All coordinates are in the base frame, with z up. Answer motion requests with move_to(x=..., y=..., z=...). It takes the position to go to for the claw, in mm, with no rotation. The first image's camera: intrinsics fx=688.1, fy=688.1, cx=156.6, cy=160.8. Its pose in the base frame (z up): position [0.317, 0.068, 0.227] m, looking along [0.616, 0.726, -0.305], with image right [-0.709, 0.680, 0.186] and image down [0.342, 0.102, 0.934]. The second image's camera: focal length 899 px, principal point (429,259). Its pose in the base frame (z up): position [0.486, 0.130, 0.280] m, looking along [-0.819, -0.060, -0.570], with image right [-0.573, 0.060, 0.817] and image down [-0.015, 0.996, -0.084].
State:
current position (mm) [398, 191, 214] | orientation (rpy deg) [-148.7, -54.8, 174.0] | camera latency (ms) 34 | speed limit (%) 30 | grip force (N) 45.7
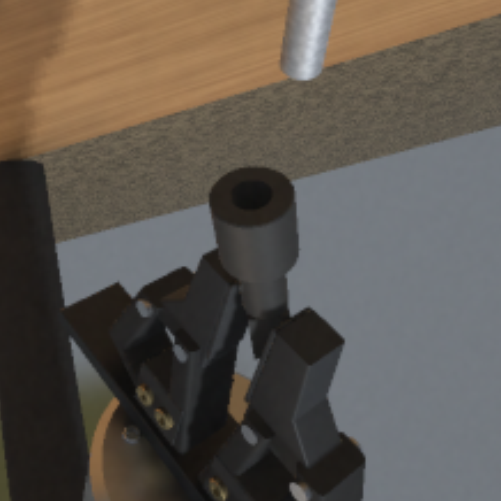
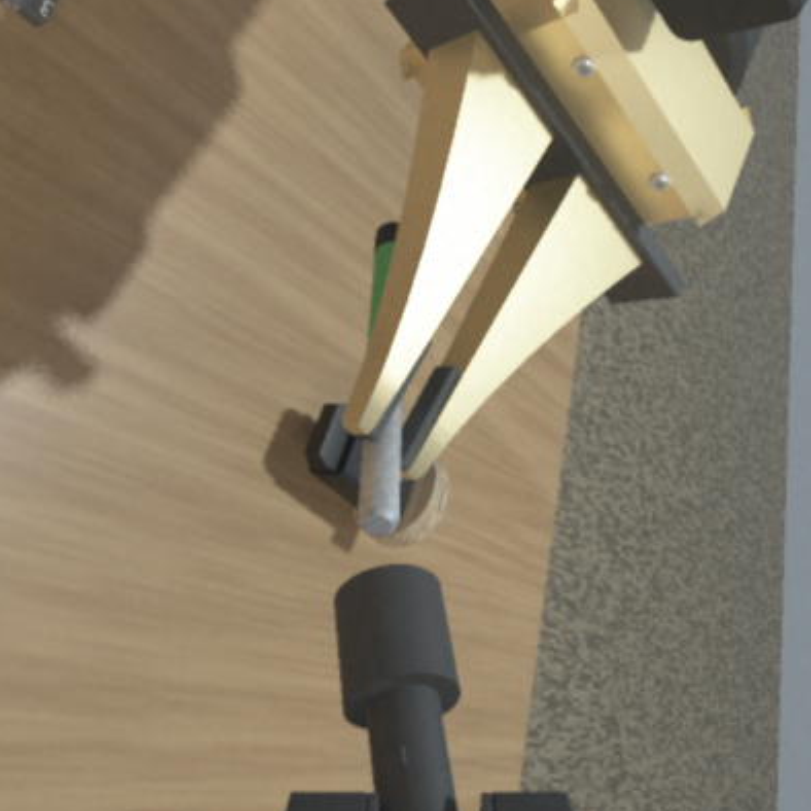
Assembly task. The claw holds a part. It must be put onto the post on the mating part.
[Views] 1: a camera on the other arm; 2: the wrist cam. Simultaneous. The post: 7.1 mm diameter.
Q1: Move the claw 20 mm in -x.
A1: move_to(x=378, y=191, z=214)
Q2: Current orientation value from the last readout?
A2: [-148.7, -54.8, 174.0]
